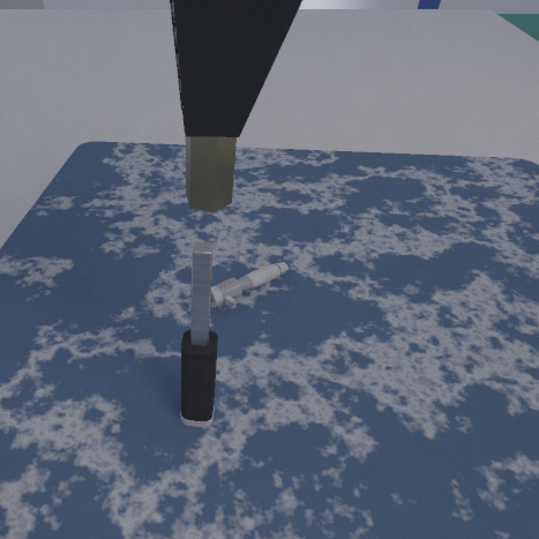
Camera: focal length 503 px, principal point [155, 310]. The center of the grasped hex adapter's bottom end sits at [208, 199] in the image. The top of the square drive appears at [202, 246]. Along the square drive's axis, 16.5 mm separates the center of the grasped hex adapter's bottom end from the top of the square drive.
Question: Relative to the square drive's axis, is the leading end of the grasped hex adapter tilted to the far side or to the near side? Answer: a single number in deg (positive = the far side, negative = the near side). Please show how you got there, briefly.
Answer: If it were straight, the grasped hex adapter would be seen about 62° from end-on
It's seen about 54° from end-on
Its tail end leans 62 - 54 = 8° to the near side, so its leading end points to the far side
Answer: +8
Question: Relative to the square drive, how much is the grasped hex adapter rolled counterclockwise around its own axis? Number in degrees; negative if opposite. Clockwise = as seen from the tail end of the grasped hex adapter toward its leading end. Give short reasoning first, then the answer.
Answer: Across its leading end, its midline runs from [187, 195] to [230, 203]
Matched to the square drive, that would run from [186, 198] to [231, 200]
So it's rolled about 13° clockwise
Answer: -13
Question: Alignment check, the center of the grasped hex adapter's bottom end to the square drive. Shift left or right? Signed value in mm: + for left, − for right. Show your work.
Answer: Leading end at [208, 199], square drive at [202, 246]
Gap along the axis ≈ 16.5 mm
Pushed straight on, it lands at [206, 245]
Its miss has a component of 4.0 px right
Scale that way ≈ 3.12 px/mm
Offset = 4.0 / 3.12 = 1.3 mm
Answer: +1.3
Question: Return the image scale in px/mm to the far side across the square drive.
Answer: 1.7
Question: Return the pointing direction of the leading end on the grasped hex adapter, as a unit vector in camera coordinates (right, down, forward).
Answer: [0.05, 0.66, 0.75]
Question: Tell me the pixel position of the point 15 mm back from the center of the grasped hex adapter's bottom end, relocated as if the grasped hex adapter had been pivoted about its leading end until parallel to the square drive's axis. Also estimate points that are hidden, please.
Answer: [210, 151]
